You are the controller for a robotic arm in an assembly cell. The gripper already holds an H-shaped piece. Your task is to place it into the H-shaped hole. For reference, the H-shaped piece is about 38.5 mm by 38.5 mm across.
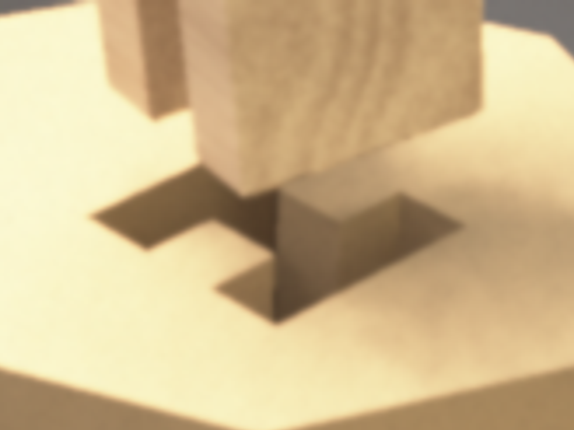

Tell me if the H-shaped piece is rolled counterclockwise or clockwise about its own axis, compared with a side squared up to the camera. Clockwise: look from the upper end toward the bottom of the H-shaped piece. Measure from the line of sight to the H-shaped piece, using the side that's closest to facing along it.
Counterclockwise
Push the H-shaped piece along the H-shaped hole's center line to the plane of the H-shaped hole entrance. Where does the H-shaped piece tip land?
[291, 213]
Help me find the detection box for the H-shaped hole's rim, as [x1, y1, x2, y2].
[84, 135, 466, 315]
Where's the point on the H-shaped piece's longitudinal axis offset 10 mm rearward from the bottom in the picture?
[288, 37]
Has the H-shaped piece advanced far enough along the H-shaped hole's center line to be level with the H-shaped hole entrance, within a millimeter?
No
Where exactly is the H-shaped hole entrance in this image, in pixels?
[276, 221]
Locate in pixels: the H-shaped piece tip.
[293, 104]
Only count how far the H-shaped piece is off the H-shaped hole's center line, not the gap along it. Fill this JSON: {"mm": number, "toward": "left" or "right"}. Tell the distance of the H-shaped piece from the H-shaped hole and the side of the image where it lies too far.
{"mm": 2.1, "toward": "right"}
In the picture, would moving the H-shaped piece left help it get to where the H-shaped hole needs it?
Yes
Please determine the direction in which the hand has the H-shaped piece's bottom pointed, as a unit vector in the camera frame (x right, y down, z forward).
[0.05, 0.72, 0.69]
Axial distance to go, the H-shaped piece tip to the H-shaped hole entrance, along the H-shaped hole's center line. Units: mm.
17.1 mm
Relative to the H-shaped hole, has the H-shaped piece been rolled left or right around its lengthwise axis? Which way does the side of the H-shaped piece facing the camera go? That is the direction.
Left
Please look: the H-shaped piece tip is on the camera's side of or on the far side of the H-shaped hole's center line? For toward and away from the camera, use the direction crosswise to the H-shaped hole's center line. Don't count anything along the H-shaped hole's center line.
Far side
